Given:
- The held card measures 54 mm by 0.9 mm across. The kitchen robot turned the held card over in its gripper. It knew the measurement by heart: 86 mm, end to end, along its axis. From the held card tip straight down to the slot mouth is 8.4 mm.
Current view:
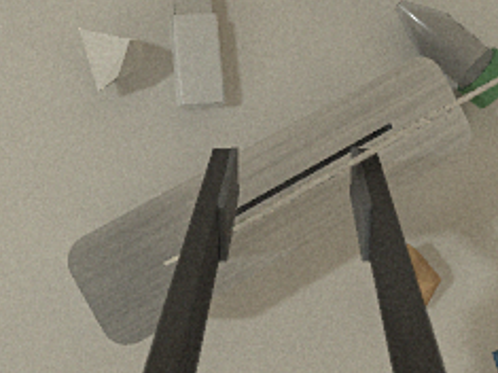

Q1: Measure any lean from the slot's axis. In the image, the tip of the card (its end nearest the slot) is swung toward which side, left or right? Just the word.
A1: left
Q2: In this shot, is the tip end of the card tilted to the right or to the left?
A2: It's tilted to the left.
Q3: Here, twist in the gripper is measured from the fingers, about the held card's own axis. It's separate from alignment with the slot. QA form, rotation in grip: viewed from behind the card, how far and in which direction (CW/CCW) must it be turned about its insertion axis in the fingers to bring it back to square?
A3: 31° CW
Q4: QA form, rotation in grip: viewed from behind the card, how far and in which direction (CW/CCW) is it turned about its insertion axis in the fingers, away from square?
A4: 31° CCW
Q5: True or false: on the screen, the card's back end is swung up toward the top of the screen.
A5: True
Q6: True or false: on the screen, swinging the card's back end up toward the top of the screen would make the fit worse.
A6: True
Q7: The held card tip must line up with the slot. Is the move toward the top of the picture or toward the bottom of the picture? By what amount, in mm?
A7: up, 13 mm
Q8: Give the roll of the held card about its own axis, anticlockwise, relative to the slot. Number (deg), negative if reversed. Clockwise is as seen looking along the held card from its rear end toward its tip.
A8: 0
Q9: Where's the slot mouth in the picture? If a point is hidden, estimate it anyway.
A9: [312, 169]
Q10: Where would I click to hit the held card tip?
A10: [254, 213]
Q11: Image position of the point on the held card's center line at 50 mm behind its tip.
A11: [310, 184]
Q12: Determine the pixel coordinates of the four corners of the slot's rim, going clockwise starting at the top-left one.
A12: [227, 213], [388, 123], [391, 128], [231, 219]
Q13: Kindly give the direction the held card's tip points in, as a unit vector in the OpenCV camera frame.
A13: [-0.28, 0.16, 0.95]
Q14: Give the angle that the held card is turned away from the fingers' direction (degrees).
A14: 34 degrees
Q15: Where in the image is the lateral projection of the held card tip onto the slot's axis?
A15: [320, 167]
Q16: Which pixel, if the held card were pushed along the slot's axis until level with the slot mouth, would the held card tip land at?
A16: [248, 214]
